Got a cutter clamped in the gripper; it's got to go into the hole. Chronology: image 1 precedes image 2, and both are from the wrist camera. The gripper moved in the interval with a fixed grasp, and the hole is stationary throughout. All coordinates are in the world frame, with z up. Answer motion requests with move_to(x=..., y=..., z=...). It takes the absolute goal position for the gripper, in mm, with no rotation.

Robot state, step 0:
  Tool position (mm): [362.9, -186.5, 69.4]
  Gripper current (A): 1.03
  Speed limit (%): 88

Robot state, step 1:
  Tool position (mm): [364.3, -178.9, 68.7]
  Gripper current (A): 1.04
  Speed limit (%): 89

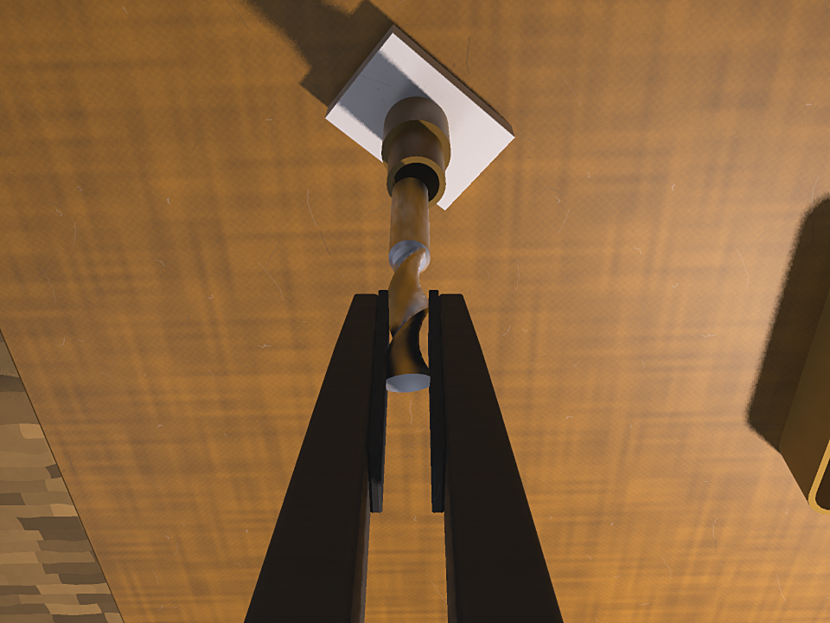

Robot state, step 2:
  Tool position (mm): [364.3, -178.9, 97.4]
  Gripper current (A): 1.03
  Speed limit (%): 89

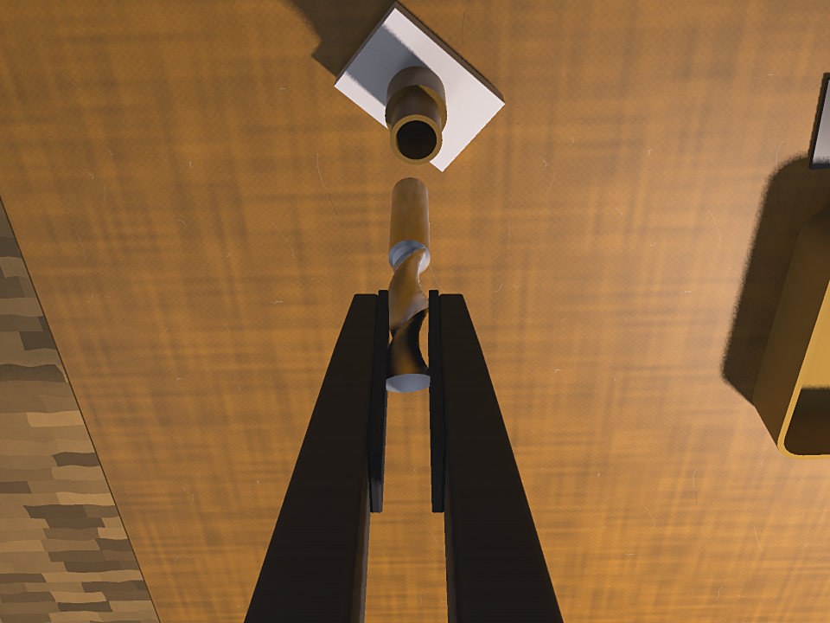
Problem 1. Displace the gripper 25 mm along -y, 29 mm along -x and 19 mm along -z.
move_to(x=335.3, y=-203.9, z=78.4)

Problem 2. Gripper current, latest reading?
1.03 A
